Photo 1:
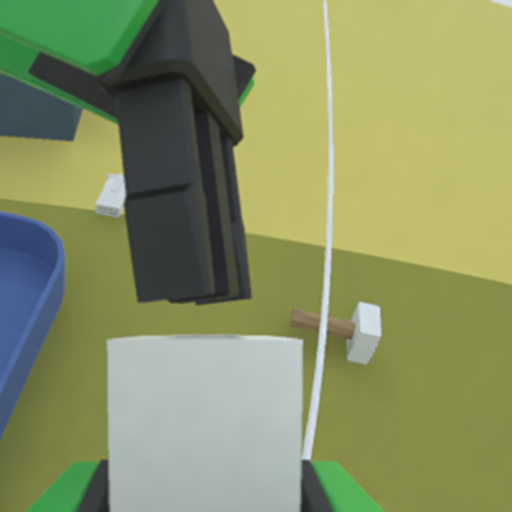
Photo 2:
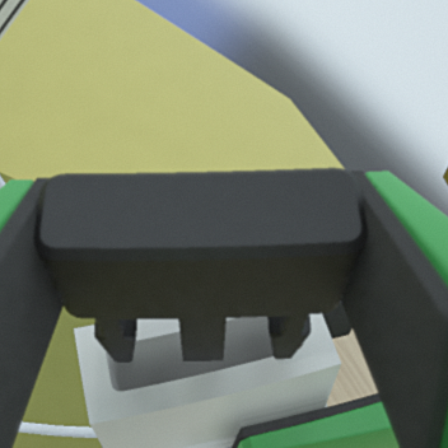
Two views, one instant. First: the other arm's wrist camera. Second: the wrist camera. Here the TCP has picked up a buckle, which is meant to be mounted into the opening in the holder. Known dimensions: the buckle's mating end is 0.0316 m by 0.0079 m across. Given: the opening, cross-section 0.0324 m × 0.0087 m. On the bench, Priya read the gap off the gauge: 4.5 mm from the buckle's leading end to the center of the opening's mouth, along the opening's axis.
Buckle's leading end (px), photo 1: [203, 300]
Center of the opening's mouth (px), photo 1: [204, 337]
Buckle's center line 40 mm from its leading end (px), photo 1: [168, 3]
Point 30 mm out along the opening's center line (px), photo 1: [204, 99]
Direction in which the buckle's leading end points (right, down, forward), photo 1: [0.12, 0.99, 0.05]
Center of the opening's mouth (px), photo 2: [204, 349]
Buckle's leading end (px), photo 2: [202, 339]
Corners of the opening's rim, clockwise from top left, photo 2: [104, 347], [290, 304], [306, 347], [113, 393]
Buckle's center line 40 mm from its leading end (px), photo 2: [200, 219]
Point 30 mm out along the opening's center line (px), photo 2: [198, 253]
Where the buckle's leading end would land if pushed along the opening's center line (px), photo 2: [203, 350]
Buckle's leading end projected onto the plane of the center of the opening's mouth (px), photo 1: [203, 336]

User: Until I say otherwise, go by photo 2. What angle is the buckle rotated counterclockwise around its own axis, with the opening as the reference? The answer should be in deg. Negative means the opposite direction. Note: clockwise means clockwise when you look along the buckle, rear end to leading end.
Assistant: -13

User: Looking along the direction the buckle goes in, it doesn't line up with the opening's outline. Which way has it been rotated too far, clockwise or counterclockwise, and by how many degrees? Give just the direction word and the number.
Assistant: clockwise 13

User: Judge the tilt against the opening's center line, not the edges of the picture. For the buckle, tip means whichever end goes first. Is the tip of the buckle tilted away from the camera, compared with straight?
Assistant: Yes

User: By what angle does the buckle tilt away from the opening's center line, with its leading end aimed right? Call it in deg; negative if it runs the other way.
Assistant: -1

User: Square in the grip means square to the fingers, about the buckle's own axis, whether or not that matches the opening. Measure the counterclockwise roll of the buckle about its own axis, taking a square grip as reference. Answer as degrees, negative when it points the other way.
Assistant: 0

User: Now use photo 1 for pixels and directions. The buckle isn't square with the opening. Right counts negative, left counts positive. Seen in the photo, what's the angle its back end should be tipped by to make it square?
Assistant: -7°

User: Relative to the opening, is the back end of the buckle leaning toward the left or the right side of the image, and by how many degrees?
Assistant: Toward the left side, 7 degrees
